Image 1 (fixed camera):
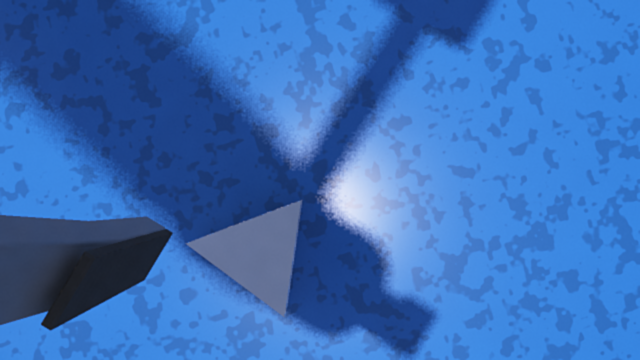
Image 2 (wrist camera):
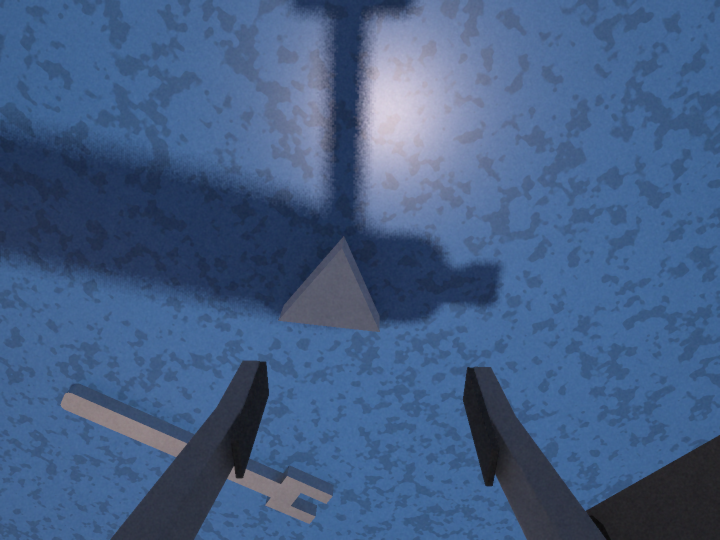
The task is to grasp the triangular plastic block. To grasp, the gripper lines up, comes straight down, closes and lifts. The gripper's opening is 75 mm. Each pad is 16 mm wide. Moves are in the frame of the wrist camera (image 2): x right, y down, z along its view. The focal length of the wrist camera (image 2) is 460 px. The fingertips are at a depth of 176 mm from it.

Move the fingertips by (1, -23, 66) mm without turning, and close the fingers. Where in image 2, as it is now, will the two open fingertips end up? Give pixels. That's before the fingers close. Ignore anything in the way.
(295, 304) and (438, 307)

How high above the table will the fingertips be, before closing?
6 mm

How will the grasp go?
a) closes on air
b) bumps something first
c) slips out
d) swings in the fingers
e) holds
b

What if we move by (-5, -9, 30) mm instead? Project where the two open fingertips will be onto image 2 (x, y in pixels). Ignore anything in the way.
(269, 342) and (437, 346)

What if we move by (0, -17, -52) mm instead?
(230, 361) and (508, 369)
